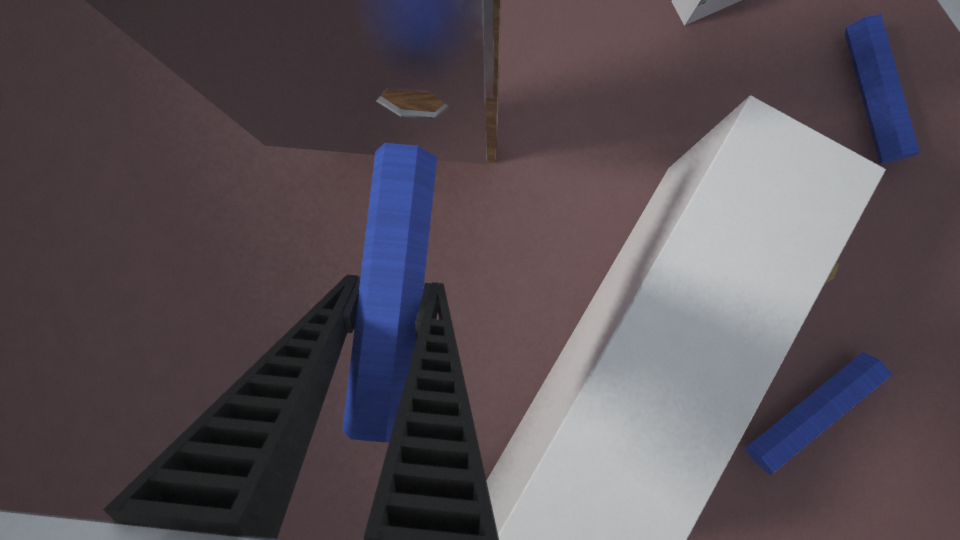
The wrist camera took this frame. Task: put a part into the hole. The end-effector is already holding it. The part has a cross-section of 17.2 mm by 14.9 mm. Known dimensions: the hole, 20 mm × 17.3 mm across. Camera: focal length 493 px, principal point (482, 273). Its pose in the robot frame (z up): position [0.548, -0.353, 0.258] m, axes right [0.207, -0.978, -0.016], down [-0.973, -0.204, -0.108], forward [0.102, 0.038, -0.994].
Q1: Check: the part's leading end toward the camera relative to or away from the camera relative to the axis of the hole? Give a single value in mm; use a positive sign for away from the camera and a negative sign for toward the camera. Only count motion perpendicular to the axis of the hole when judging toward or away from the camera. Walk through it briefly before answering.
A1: Leading end at (406, 154), hole at (412, 104)
Gap along the axis ≈ 14.9 mm
Pushed straight in, it lands at (412, 102)
Its miss has a component of 1.5 px toward the camera
Scale that way ≈ 1.53 px/mm
Offset = 1.5 / 1.53 = 1.0 mm
Answer: -1.0
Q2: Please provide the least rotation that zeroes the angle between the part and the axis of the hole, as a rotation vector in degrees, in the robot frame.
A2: [0, 0, 0]
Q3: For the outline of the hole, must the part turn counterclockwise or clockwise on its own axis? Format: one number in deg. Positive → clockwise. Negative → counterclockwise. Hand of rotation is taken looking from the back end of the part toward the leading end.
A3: 0
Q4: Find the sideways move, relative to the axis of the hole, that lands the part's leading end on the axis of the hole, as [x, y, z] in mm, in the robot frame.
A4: [0.0, 0.0, -1.0]
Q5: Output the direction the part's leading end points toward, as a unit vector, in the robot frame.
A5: [0.99, 0.12, 0.00]
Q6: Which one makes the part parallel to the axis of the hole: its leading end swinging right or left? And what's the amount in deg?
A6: 0°
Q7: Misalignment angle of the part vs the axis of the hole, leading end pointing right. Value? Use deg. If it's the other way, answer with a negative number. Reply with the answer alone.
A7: 0
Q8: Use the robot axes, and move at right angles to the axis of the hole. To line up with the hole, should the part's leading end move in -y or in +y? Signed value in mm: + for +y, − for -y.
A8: 0.0
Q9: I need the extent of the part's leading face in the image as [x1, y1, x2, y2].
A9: [376, 143, 435, 164]
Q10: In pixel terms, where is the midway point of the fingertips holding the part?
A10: (395, 287)
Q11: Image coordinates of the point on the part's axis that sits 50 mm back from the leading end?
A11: (385, 336)
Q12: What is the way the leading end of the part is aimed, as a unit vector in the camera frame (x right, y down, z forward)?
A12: [0.09, -0.99, 0.10]
